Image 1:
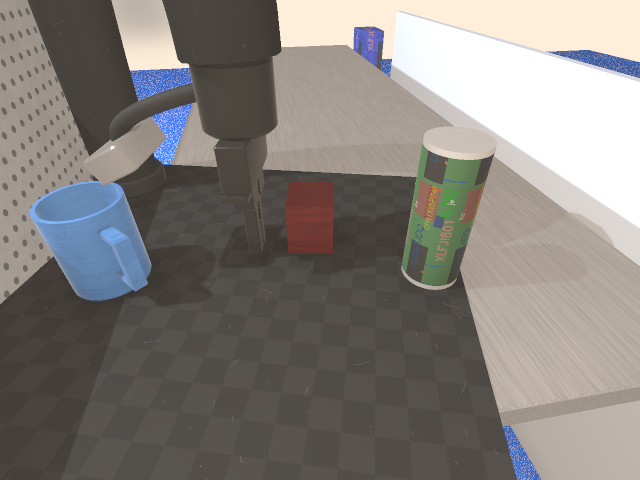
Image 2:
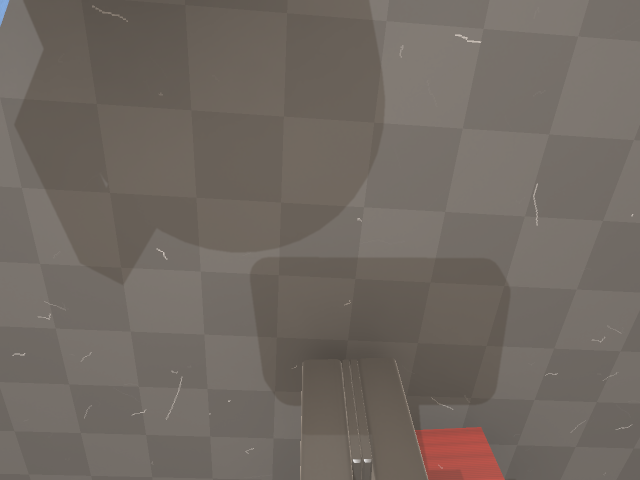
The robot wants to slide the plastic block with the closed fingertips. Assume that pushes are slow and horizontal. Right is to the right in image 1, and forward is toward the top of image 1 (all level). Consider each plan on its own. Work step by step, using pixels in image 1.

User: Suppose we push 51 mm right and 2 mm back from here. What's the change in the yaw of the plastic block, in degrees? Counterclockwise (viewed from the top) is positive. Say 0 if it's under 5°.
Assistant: Center of mass: (311, 217)
Path: (257, 246) to (306, 247)
Looking along the push, its line passes 22 mm right of the center of mass.
Pushing on the right turns it counterclockwise.
Answer: 24

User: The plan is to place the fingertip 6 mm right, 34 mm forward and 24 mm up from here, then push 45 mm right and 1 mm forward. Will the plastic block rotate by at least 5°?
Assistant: Center of mass: (311, 217)
Path: (265, 209) to (306, 208)
Looking along the push, its line passes 16 mm left of the center of mass.
Pushing on the left turns it clockwise.
Answer: Yes

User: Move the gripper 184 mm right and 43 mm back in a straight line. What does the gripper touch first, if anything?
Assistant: Path of the gripper's tip: (257, 246) to (445, 273)
Height above the table: 6 mm to 6 mm
After 27 mm, a finger hits the plastic block at (287, 216).
Answer: The plastic block
